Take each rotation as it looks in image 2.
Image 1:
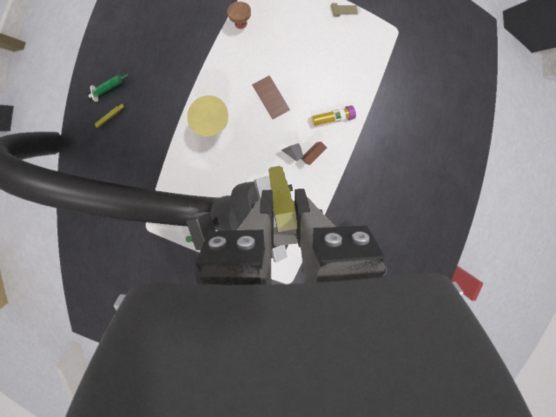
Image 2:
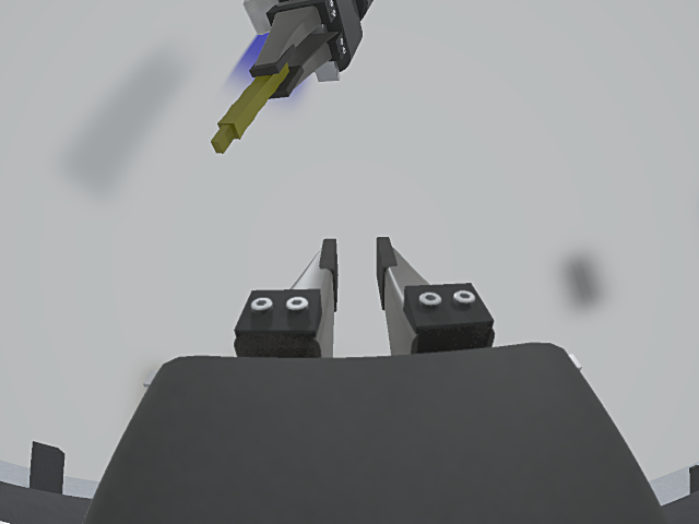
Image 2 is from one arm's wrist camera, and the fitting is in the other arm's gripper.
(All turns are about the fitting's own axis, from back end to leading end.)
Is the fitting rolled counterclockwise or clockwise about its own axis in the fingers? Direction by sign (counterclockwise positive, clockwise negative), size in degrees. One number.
-7
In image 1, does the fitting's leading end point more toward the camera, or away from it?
away
